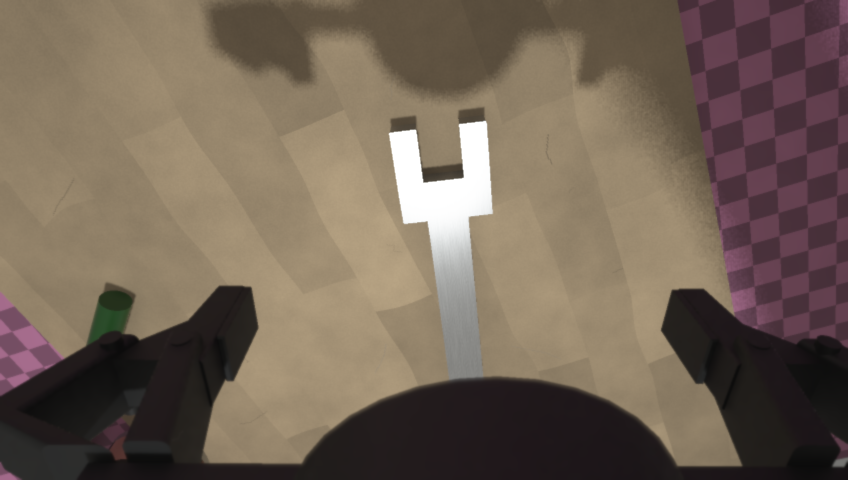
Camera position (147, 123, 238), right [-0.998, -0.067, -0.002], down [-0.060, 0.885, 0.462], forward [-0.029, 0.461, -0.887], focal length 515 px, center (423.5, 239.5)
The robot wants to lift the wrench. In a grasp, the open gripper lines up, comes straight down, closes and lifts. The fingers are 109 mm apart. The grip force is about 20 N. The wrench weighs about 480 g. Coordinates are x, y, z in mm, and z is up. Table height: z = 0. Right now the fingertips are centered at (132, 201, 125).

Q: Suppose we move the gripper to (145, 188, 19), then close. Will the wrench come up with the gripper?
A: No.
